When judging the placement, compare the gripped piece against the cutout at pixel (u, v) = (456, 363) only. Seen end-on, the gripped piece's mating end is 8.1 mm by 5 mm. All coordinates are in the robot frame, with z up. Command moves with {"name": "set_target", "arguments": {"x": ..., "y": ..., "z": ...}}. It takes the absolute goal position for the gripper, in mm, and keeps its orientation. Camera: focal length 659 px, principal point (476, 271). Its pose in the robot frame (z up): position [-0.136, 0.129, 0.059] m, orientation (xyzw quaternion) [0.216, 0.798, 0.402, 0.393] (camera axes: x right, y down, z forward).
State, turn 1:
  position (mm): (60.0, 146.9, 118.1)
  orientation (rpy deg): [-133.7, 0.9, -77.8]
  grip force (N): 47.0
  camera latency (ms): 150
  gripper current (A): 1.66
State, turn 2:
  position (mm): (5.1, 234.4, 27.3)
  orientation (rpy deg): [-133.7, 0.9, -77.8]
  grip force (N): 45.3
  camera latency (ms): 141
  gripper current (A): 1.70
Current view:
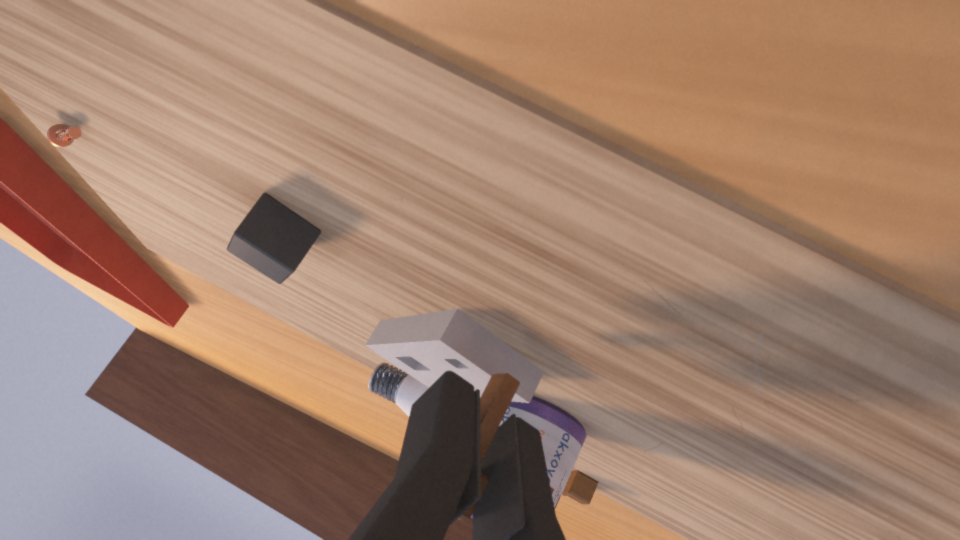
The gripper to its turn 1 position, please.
{"name": "set_target", "arguments": {"x": 60.0, "y": 146.9, "z": 118.1}}

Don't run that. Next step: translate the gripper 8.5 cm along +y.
{"name": "set_target", "arguments": {"x": 5.1, "y": 319.4, "z": 27.3}}
